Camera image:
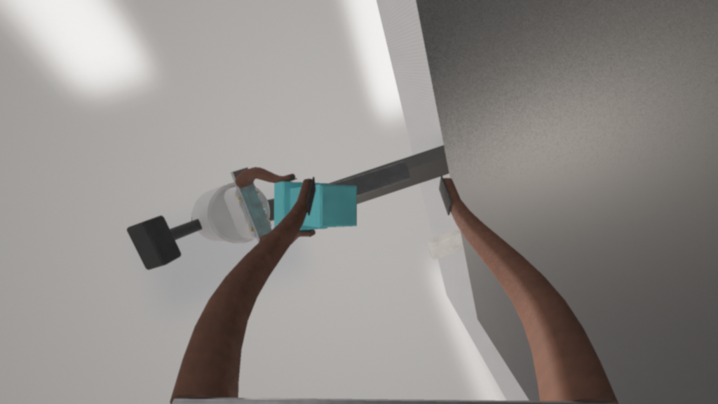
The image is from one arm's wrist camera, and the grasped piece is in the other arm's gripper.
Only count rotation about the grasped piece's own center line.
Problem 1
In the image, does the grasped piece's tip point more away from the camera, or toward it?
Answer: toward

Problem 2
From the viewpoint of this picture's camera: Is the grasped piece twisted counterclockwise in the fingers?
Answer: no
